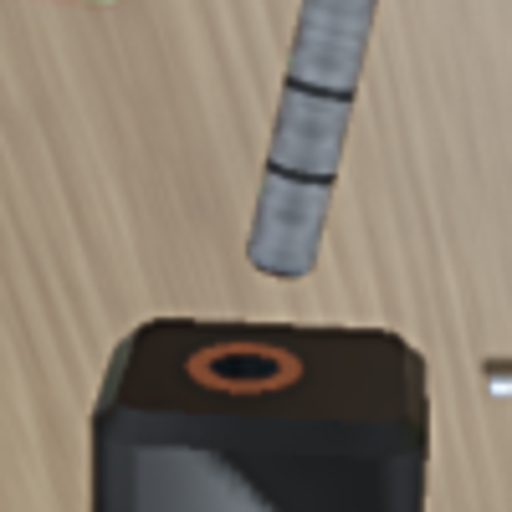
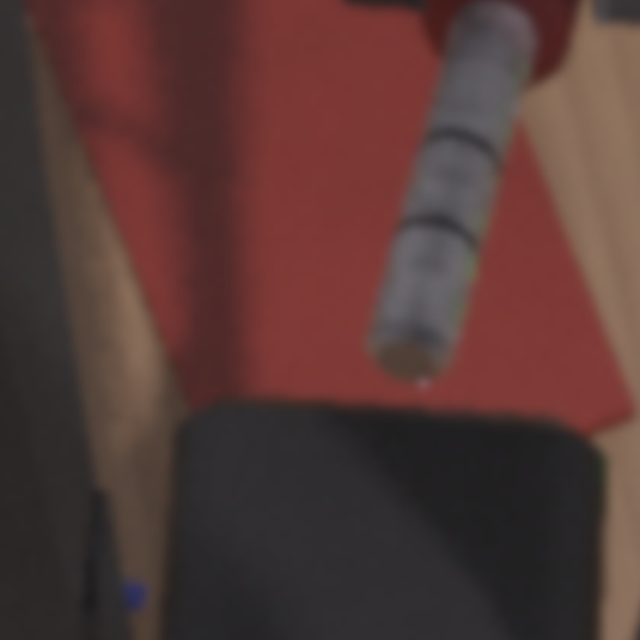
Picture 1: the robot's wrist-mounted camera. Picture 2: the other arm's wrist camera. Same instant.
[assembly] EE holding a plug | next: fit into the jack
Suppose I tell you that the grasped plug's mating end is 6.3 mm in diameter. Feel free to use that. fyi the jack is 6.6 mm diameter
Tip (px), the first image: (277, 270)
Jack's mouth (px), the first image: (244, 367)
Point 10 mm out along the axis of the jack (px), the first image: (247, 264)
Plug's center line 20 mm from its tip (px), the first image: (328, 50)
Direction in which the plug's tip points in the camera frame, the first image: [-0.24, 0.92, 0.30]
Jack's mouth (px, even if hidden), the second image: (361, 484)
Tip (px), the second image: (406, 362)
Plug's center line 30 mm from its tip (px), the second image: (496, 26)
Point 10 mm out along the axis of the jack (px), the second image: (369, 356)
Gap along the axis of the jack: 9.6 mm
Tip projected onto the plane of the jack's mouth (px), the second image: (399, 485)
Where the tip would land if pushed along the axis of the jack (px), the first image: (274, 369)
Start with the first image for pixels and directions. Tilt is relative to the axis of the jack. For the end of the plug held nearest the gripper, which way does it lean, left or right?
right
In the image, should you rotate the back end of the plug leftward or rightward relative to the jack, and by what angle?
Leftward, 11°
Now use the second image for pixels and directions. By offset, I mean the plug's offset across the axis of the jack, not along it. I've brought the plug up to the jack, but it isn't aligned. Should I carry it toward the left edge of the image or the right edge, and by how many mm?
The left edge, 2.7 mm
